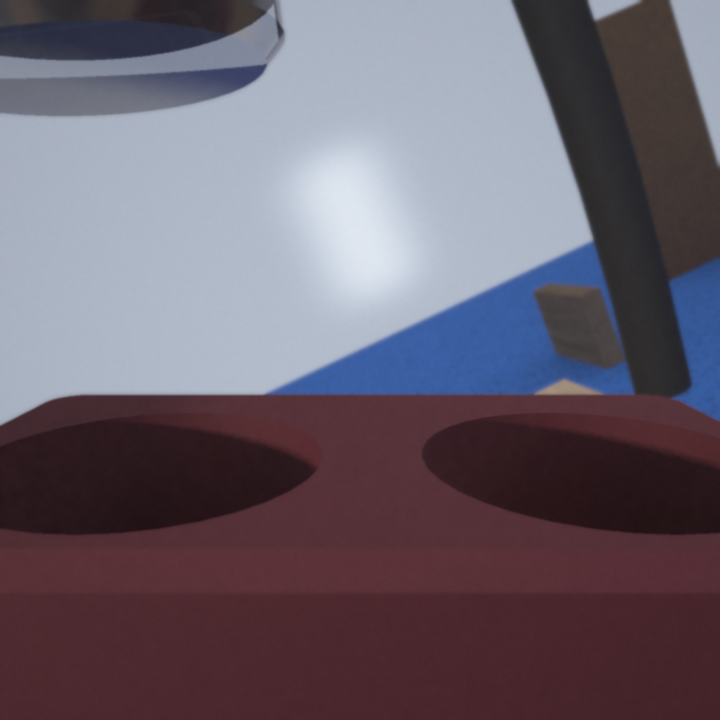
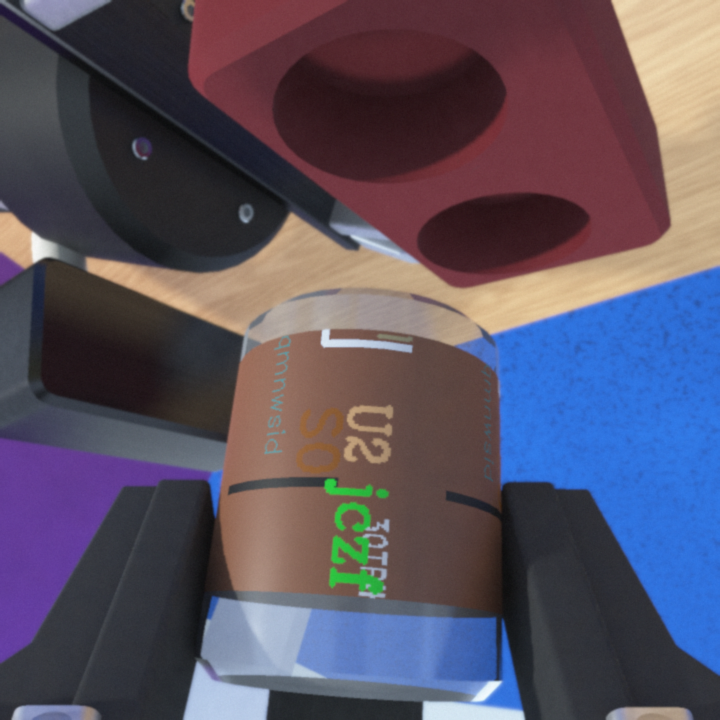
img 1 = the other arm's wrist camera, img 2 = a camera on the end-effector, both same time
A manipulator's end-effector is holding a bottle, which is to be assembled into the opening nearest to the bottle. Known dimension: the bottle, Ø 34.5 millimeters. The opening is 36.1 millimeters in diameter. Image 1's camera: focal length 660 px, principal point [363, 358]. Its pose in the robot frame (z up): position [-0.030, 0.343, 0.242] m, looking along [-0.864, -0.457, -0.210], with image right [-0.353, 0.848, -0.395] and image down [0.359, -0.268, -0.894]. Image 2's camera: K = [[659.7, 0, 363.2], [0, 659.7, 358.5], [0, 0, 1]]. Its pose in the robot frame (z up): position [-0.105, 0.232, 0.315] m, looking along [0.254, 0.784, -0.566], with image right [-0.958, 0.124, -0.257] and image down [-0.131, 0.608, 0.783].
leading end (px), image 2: [371, 342]

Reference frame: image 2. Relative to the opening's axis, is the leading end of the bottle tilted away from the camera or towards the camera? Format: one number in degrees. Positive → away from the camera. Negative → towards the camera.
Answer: +6

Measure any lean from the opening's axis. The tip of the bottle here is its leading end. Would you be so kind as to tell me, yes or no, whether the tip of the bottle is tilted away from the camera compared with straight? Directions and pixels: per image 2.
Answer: Yes
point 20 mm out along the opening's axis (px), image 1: [137, 263]
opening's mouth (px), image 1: [149, 458]
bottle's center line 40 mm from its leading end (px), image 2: [348, 660]

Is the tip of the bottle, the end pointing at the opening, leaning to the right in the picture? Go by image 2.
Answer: Yes

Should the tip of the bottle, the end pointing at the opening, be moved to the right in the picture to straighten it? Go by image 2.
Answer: No

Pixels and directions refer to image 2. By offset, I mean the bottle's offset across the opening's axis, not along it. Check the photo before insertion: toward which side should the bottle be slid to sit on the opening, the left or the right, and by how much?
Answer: The right, 2.7 mm

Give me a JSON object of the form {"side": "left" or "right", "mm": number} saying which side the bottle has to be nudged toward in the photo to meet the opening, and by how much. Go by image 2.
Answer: {"side": "right", "mm": 2.7}
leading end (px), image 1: [99, 79]
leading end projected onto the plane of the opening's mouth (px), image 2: [371, 118]
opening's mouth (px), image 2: [389, 119]
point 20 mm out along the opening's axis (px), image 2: [390, 235]

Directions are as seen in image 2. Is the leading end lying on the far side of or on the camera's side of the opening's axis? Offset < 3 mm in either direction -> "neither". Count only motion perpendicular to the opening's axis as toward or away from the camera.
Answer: neither
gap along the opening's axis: 36.6 mm
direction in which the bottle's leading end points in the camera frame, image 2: [0.07, -0.92, 0.39]
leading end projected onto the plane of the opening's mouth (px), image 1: [125, 465]

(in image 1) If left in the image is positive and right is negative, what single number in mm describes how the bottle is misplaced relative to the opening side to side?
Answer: +2.3 mm

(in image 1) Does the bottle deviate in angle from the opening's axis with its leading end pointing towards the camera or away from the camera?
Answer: towards

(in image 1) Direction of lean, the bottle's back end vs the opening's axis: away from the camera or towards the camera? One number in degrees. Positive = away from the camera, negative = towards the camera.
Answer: +2
